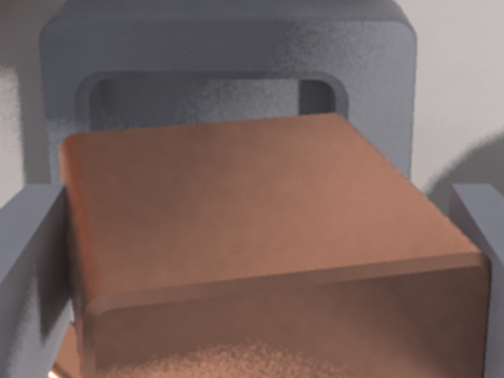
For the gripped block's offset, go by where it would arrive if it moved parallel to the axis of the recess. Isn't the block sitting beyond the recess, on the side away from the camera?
No
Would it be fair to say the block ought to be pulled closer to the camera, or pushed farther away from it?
pushed
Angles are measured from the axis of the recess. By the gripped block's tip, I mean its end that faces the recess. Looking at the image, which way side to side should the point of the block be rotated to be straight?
Right
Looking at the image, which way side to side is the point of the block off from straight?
Left
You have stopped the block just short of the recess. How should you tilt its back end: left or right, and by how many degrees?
Left, 14°
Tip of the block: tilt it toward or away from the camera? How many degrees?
Toward, 2°
